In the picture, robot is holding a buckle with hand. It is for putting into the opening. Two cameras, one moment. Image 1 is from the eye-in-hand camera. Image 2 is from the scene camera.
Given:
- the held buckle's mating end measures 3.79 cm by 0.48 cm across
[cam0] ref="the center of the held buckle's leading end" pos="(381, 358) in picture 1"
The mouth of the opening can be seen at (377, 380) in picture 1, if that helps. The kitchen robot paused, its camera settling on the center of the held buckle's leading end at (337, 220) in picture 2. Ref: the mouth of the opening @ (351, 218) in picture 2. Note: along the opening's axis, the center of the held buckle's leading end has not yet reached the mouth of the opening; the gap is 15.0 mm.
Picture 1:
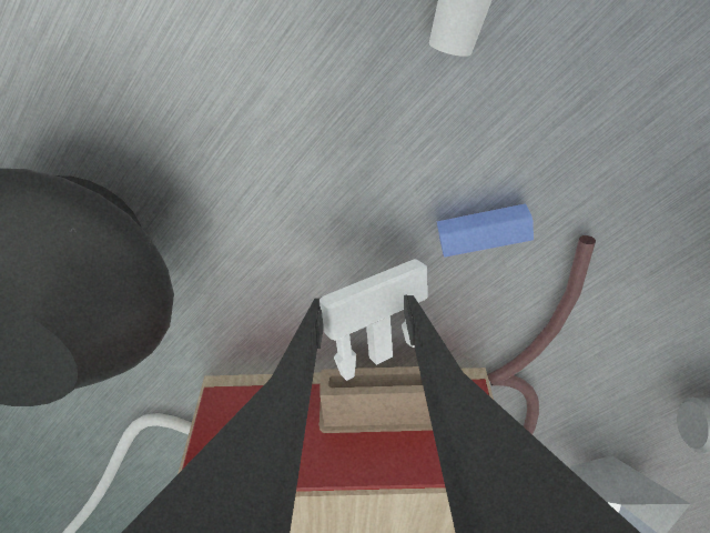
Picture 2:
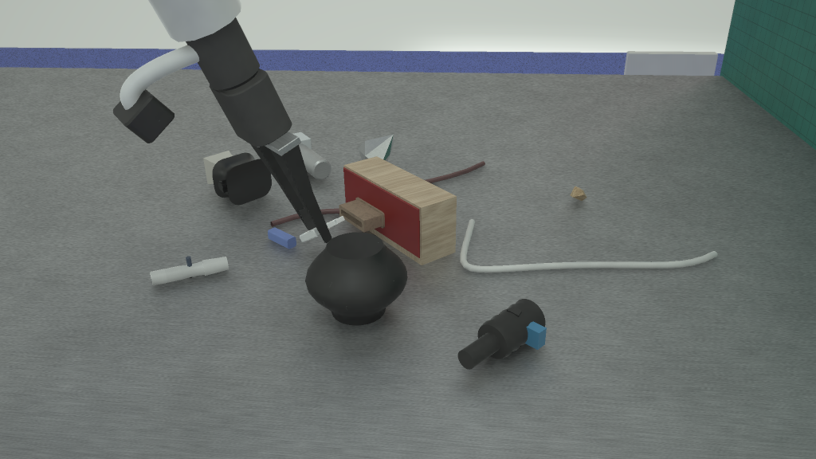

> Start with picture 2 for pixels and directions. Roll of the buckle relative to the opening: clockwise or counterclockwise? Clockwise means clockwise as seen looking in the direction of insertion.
Counterclockwise
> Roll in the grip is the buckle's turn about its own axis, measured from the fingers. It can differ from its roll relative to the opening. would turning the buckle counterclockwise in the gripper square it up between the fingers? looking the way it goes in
no
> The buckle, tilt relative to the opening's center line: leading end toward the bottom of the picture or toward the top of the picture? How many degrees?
9.2° up
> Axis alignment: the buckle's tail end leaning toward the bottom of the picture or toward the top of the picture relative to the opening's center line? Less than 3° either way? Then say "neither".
Down
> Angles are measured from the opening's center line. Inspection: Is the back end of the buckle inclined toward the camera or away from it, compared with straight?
The back end is inclined 1.9° away from the camera.
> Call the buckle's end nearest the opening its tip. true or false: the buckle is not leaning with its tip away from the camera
true
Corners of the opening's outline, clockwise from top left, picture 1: (329, 376), (425, 373), (426, 385), (328, 387)
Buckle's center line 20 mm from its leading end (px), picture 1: (377, 315)
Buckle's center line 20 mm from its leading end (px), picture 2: (320, 229)
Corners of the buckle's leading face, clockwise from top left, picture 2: (330, 221), (342, 215), (345, 220), (332, 225)
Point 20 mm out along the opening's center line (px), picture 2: (333, 223)
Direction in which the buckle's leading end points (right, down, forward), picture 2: [0.77, -0.43, 0.48]
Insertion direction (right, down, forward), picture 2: [0.81, -0.28, 0.52]
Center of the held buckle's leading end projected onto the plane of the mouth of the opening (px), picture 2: (350, 216)
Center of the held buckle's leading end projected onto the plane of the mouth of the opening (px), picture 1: (381, 382)
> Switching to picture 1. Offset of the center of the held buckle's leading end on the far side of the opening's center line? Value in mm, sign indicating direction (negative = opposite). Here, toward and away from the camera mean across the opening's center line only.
-1.2
